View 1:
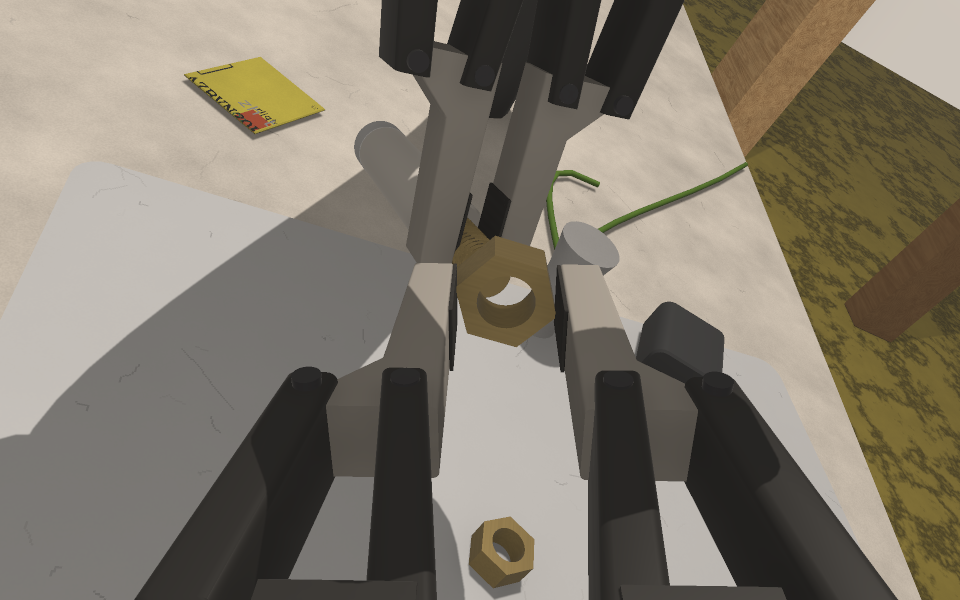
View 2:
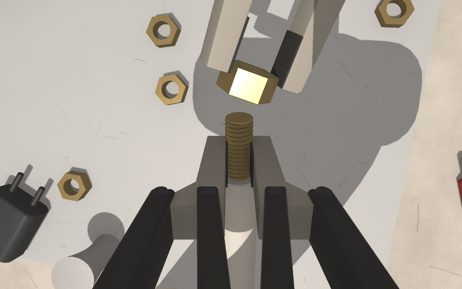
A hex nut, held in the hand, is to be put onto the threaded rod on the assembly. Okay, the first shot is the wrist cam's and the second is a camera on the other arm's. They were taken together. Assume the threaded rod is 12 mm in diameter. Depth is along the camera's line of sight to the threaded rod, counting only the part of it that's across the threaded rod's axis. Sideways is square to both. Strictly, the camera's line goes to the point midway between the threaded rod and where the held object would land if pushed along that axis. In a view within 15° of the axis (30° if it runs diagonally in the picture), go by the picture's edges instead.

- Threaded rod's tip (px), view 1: [488, 276]
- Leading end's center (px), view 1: [505, 280]
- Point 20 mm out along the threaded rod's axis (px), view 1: [520, 314]
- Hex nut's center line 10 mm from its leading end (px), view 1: [506, 302]
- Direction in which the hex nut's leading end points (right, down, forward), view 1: [0.02, -0.47, 0.88]
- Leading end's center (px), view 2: [243, 93]
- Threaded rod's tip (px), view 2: [239, 117]
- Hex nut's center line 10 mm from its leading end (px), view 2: [252, 69]
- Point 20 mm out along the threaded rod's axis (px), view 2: [239, 69]
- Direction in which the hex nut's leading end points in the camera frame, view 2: [-0.33, 0.88, 0.34]
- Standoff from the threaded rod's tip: 11.4 mm
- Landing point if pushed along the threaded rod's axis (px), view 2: [242, 121]
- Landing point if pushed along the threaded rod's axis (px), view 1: [487, 260]

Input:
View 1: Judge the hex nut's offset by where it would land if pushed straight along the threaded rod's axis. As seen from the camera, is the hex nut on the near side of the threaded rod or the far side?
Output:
near

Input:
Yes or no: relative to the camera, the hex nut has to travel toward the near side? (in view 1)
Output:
No

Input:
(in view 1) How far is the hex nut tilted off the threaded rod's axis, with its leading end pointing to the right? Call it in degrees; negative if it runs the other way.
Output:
17

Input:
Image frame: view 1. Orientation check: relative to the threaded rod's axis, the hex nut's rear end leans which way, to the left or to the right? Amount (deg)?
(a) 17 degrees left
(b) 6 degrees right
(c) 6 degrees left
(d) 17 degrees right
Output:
a

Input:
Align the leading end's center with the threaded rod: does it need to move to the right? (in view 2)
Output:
No

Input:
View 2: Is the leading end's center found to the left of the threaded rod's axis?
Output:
No

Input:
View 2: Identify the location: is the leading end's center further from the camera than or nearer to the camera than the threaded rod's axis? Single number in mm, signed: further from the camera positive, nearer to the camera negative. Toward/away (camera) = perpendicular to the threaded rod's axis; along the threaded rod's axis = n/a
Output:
-3.8

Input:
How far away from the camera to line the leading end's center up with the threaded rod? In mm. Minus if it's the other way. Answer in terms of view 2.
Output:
3.8
